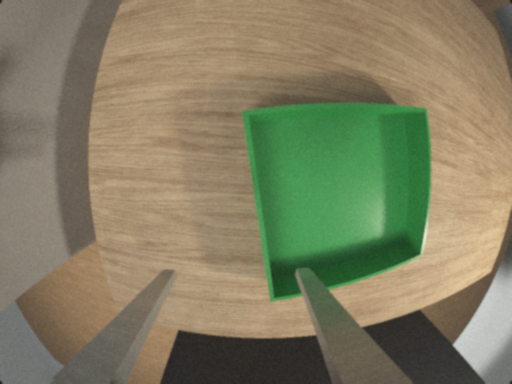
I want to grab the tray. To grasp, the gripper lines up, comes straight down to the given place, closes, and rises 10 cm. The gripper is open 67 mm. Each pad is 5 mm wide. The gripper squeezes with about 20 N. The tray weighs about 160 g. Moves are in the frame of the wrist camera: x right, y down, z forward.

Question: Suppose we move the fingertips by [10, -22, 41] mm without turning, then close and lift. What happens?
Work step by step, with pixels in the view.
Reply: Open fingertips: [208, 225] and [299, 222]
Their height above the table: 39 mm
Way in: clear.
Between the pads: nothing. They close 3 mm short of it.
Answer: The fingers miss it, and close on air.

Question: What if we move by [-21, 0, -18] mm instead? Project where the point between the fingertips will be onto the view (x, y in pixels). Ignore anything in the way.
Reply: [186, 287]

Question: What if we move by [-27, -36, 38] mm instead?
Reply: [201, 204]
